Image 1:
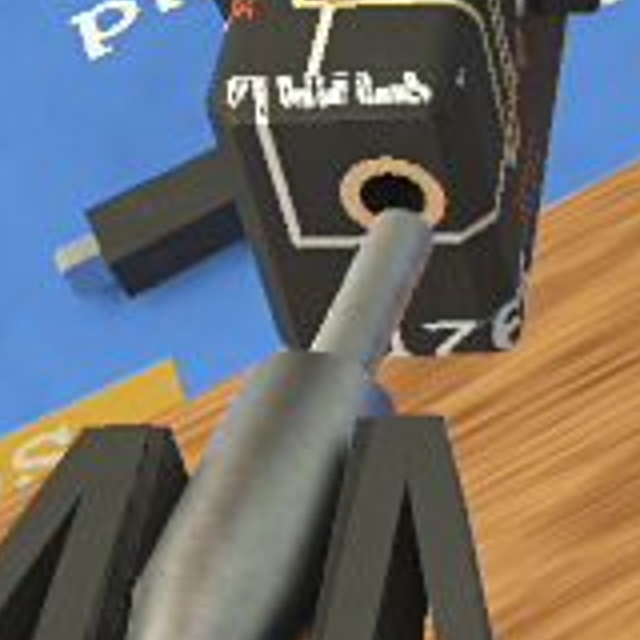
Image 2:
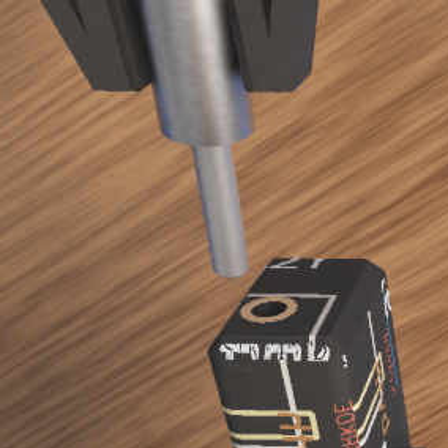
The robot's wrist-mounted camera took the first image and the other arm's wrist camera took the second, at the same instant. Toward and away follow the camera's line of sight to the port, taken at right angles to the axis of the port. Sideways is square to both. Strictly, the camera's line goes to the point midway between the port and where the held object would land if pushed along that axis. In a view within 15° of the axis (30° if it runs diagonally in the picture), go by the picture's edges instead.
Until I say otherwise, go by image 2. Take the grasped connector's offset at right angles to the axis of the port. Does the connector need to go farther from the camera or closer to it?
Farther from the camera, by 1.8 mm.
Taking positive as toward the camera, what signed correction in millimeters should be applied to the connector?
-1.8 mm
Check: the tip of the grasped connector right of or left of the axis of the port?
Left
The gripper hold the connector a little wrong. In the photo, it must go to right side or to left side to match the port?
Right side
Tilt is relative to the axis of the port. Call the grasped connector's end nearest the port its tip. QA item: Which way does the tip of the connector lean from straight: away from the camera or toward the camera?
The tip leans 9.1° away from the camera.
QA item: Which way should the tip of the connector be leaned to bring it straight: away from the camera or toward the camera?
The tip should be leaned 9.1° toward the camera.
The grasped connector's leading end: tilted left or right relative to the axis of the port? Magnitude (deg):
Left, 3.7 deg
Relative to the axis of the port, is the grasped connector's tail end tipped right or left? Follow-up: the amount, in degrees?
Right, 3.7 deg
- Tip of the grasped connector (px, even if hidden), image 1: x=405, y=229
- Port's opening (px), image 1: x=393, y=197
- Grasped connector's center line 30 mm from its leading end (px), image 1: x=252, y=555
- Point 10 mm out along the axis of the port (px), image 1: x=371, y=305
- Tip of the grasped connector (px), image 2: x=231, y=272
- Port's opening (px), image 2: x=269, y=309
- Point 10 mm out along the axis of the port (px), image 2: x=251, y=232
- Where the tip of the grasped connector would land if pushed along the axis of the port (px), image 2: x=243, y=320
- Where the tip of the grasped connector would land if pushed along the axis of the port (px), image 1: x=419, y=162
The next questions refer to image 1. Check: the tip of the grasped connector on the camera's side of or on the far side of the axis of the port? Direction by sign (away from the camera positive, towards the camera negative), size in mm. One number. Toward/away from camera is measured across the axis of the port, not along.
-3.5
